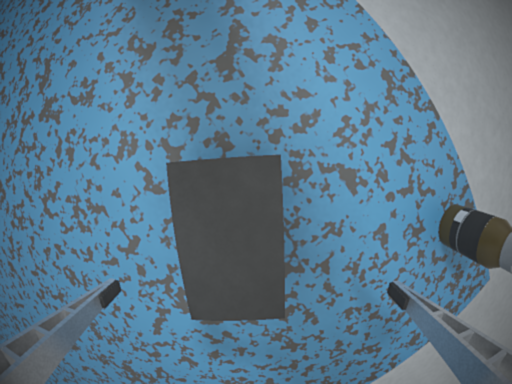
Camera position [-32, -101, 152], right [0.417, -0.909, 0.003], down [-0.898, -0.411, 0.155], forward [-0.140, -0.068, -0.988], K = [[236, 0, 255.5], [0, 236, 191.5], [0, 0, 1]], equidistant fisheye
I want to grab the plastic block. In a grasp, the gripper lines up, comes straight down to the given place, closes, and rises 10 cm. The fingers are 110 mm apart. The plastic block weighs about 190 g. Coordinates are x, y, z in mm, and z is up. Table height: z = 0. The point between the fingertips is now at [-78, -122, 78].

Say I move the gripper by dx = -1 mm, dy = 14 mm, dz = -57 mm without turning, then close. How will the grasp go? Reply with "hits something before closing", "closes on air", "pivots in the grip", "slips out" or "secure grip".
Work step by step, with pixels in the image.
Open fingertips: [147, 231] and [324, 234]
Their height above the table: 20 mm
Way in: clear.
The fingers overlap it by 18 mm from their tips.
Width at the pads: 57 mm
Once gripped, the pads press on it head-on.
Weight: about 190 g
Center of mass: [232, 238], 3 mm horizontally from the middle of where it's gripped
The pads can hold that.
Answer: secure grip
